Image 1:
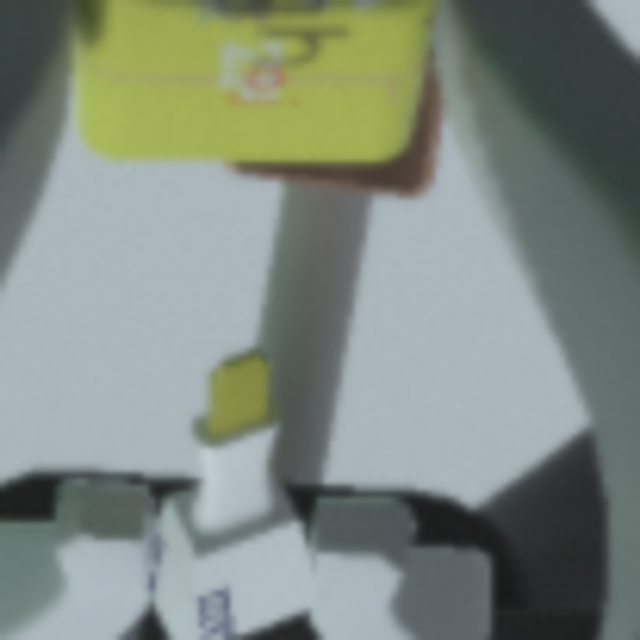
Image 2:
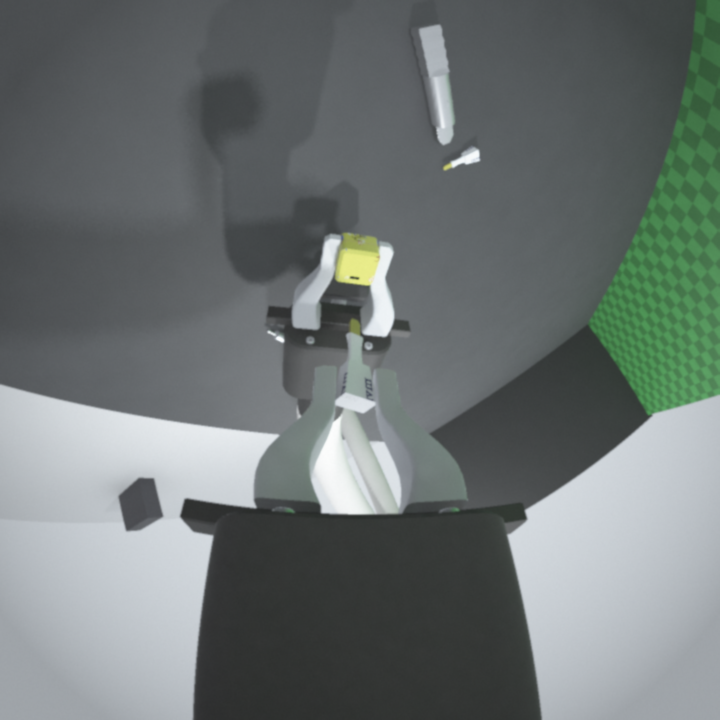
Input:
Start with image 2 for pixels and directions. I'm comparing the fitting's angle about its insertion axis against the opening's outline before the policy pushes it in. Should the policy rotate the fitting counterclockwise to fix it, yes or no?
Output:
Yes.

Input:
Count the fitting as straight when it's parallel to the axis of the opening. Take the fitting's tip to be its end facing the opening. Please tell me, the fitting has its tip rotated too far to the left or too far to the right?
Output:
Too far to the right.

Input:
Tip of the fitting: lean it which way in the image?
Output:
Left

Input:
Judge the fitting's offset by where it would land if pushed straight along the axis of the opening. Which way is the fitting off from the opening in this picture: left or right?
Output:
left

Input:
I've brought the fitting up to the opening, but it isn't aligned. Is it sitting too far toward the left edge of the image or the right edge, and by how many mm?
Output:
The left edge, 1.0 mm

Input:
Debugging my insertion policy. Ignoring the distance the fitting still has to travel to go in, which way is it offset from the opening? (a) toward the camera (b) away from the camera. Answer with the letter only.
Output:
a

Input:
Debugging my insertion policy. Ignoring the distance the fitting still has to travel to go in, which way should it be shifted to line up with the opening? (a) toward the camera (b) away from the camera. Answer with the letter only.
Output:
b

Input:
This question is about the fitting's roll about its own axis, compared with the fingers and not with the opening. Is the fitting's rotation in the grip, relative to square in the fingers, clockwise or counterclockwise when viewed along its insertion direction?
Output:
Clockwise
